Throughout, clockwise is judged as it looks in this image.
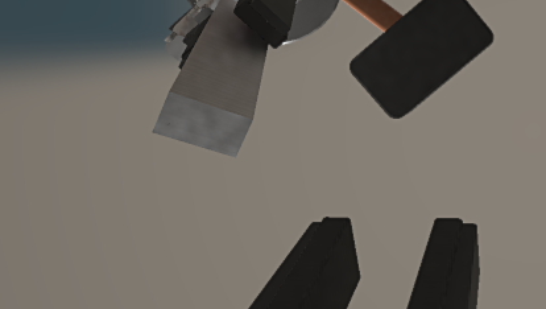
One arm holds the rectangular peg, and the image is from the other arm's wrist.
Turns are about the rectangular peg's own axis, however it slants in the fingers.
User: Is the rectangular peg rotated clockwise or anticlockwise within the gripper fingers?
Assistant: Anticlockwise
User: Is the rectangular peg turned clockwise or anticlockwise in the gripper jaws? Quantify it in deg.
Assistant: 22 degrees anticlockwise
